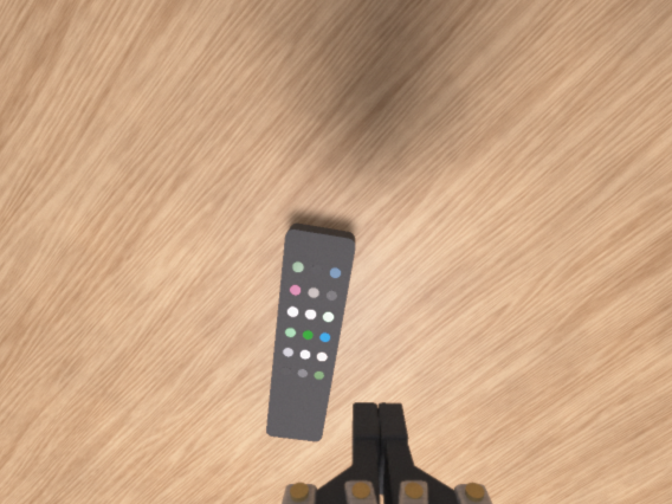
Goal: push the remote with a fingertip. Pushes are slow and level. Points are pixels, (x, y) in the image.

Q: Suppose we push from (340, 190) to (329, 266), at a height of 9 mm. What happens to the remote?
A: It slides along with almost no turn.
